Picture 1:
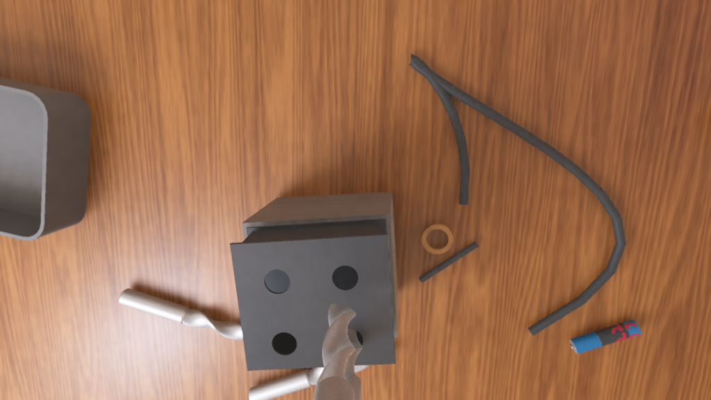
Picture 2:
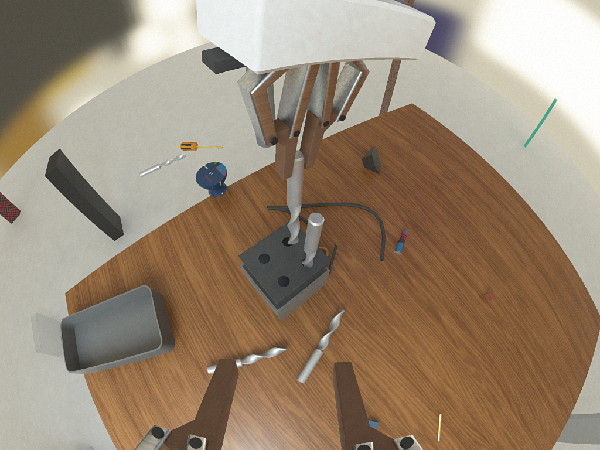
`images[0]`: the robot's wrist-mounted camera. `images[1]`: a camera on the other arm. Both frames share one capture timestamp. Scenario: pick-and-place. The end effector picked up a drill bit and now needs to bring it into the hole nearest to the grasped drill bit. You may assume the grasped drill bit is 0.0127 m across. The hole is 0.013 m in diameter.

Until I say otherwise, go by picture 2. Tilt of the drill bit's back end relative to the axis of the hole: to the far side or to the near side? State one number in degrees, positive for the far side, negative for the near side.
3
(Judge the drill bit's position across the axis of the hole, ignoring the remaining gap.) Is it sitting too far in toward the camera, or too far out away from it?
Too far in toward the camera
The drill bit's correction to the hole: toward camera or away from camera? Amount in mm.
Away from camera, 8.3 mm.
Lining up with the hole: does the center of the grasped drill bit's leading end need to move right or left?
left
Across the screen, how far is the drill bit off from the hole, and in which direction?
5.7 mm to the right
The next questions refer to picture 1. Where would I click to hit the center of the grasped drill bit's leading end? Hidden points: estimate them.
[342, 310]
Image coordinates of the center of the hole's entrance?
[345, 277]
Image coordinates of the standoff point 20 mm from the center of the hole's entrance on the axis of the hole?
[342, 295]
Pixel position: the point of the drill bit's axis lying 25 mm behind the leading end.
[340, 335]
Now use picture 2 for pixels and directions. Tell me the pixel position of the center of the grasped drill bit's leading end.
[293, 241]
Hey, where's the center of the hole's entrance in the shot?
[288, 241]
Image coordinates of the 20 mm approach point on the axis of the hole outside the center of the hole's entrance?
[288, 232]
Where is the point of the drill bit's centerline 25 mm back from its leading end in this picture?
[293, 228]
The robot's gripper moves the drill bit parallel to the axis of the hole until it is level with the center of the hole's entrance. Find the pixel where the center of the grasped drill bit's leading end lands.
[292, 248]
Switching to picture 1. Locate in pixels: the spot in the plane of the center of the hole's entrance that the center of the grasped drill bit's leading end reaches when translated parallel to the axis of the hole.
[344, 296]
